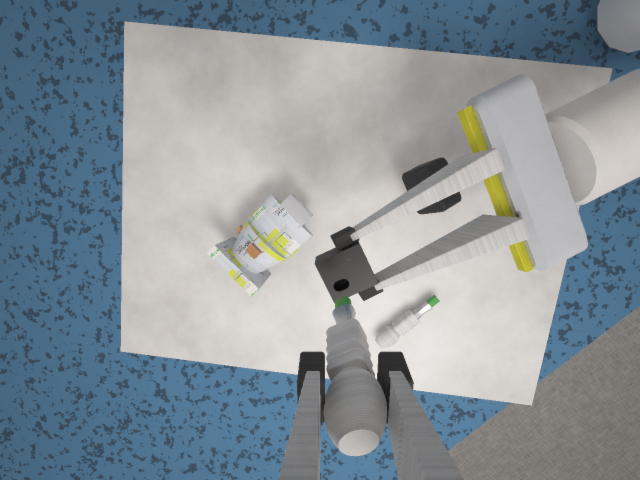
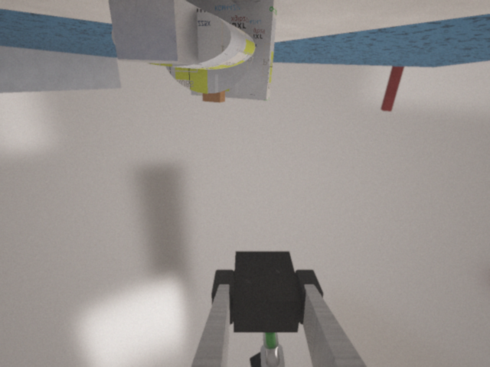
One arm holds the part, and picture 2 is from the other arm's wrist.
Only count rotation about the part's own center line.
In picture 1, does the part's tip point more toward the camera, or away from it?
Away
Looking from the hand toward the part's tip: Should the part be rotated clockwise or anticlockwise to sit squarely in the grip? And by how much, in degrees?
Clockwise, 25.5°
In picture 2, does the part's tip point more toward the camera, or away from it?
Toward
